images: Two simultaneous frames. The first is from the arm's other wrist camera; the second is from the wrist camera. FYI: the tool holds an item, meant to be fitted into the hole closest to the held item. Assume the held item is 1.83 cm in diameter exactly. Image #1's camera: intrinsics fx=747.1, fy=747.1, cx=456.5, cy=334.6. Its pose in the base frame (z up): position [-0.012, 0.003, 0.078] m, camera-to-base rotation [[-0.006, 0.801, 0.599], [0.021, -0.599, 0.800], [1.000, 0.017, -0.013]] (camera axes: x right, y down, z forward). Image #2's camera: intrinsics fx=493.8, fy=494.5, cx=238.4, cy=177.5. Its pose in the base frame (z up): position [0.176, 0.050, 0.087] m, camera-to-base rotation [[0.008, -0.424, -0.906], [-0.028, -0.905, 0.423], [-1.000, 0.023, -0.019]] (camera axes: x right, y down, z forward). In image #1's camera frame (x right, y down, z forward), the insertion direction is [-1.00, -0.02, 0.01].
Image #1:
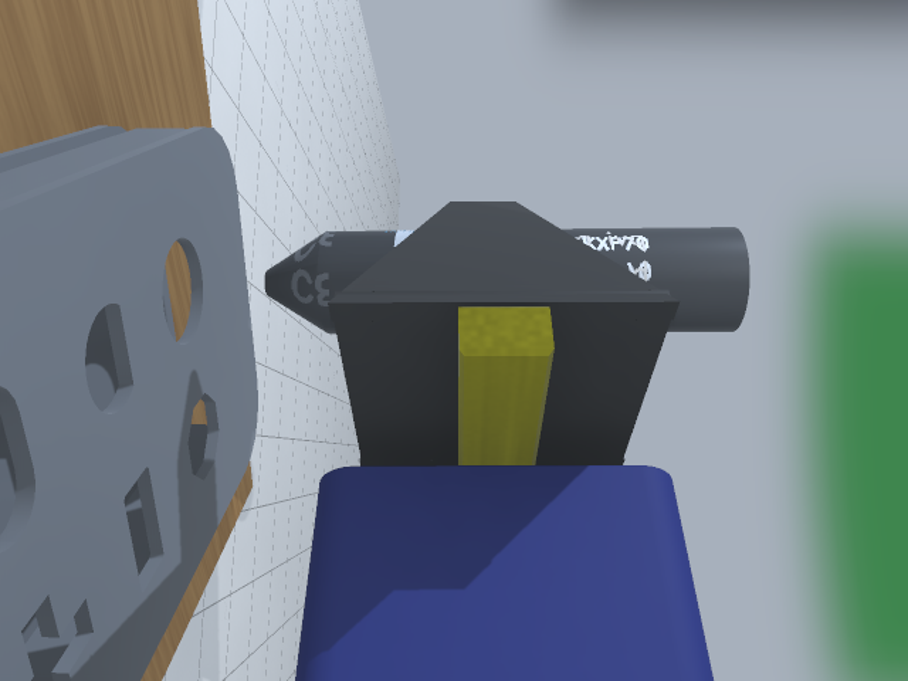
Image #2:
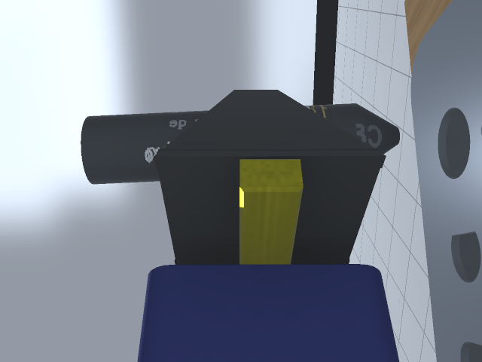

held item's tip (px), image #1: (268, 283)
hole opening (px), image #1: (184, 291)
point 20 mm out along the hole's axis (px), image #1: (296, 293)
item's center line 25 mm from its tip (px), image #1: (406, 282)
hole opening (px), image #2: (452, 143)
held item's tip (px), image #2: (397, 135)
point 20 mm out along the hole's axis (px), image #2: (378, 145)
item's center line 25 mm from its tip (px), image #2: (304, 140)
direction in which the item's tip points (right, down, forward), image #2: [1.00, -0.05, -0.01]
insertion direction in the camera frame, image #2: [1.00, -0.02, 0.02]
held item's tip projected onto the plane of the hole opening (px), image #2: (450, 134)
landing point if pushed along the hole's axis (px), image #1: (188, 281)
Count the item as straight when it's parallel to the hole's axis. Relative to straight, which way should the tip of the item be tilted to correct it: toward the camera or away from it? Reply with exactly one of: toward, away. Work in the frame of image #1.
toward
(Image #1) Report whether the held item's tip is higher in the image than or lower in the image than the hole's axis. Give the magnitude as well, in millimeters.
1.7 mm higher
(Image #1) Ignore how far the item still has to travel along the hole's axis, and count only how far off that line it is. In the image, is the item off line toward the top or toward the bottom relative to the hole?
Toward the top
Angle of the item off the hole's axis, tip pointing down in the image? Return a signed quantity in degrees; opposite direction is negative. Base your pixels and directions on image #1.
1
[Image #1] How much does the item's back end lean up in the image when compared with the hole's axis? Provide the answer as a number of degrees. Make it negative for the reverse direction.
1
